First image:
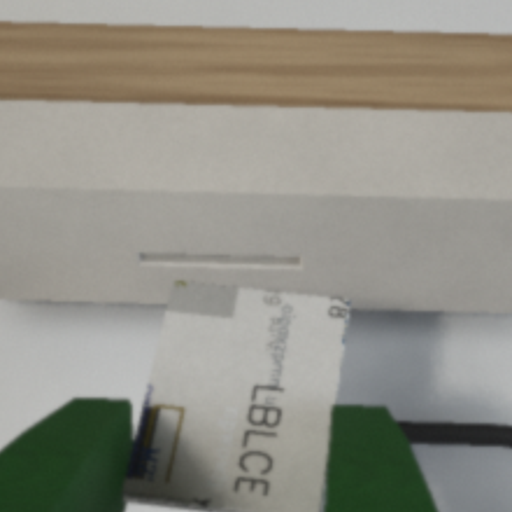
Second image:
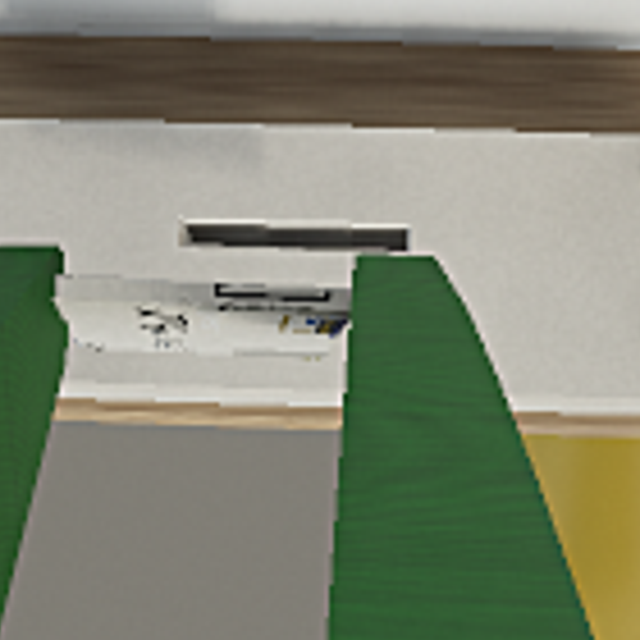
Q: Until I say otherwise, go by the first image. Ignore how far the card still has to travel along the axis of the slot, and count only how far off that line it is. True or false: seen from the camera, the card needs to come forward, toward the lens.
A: False
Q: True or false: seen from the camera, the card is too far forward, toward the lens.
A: True
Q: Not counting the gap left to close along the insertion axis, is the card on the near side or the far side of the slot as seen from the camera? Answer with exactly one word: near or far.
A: near
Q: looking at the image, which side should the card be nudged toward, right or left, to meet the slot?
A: left
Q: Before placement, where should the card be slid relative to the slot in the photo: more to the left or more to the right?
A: It should be slid more to the left.
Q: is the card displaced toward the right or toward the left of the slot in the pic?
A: toward the right
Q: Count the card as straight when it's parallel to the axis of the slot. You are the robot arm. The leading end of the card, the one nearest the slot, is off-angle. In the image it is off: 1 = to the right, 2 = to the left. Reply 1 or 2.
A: 1
